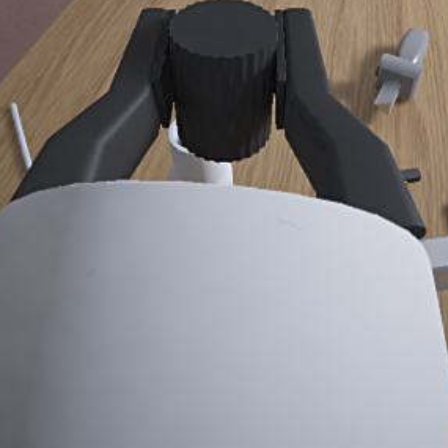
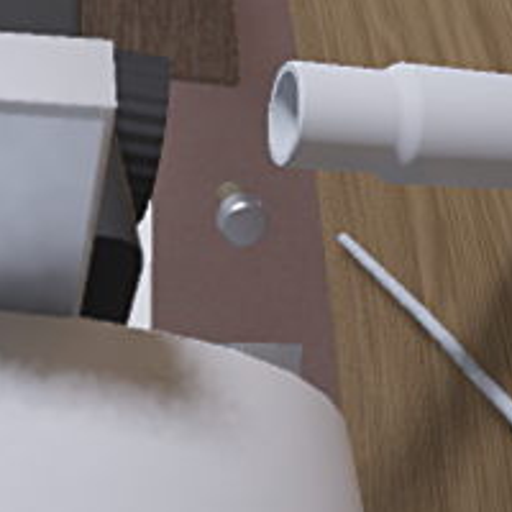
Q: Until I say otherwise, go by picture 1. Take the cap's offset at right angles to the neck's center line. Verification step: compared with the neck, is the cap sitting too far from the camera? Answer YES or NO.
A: NO
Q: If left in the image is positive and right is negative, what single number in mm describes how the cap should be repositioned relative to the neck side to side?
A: +8.1 mm
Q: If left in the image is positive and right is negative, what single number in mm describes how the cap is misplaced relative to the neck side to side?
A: -8.1 mm
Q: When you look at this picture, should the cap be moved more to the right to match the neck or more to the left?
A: left
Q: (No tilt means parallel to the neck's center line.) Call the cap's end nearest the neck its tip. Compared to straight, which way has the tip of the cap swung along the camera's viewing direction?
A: Toward the camera
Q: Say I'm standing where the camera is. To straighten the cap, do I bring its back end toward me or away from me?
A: Toward
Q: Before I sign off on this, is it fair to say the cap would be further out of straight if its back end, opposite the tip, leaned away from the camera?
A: Yes
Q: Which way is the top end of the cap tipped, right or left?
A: It's tipped right.
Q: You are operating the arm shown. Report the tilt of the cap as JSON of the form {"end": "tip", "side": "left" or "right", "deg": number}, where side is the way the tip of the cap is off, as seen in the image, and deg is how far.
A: {"end": "tip", "side": "left", "deg": 2}
